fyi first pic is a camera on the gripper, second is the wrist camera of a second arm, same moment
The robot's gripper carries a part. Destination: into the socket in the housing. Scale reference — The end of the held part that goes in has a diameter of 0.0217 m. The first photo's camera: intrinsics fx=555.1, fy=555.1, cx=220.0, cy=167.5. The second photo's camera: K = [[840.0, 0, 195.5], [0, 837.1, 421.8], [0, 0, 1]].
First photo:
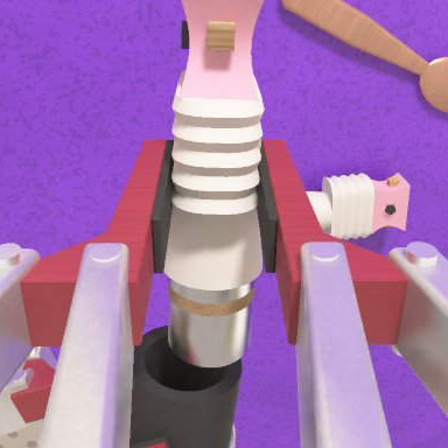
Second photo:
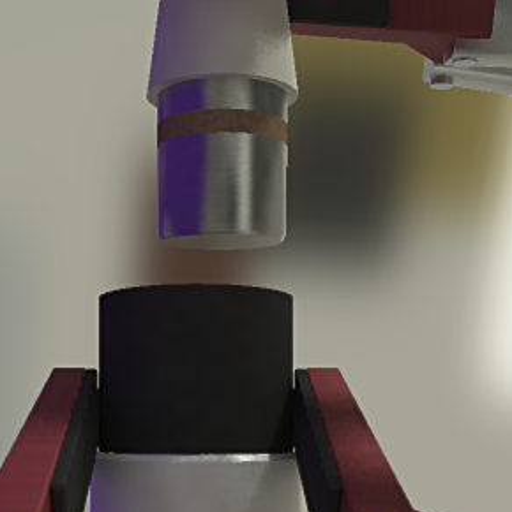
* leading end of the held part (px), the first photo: (209, 340)
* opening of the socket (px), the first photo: (186, 359)
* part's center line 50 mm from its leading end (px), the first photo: (215, 163)
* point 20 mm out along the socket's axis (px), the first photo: (193, 298)
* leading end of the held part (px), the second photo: (221, 242)
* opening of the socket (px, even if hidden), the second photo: (195, 299)
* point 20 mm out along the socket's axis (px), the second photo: (195, 177)
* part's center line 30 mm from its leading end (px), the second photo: (222, 60)
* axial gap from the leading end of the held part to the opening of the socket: 10 mm
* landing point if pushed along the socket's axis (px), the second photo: (221, 303)
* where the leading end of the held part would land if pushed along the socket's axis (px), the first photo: (205, 372)
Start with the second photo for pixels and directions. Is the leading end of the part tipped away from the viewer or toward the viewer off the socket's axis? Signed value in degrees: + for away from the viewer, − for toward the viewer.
5
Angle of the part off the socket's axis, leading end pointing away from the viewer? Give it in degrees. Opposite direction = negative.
5
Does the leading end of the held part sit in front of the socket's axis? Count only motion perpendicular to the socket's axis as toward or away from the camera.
no
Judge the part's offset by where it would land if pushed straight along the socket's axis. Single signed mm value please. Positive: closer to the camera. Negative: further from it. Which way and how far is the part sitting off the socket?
-5
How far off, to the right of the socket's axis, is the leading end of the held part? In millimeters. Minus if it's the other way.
4
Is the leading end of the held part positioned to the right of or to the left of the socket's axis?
right
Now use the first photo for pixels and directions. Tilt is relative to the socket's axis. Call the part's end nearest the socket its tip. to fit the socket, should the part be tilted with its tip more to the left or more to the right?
left
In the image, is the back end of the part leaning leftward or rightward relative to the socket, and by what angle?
Leftward, 5°
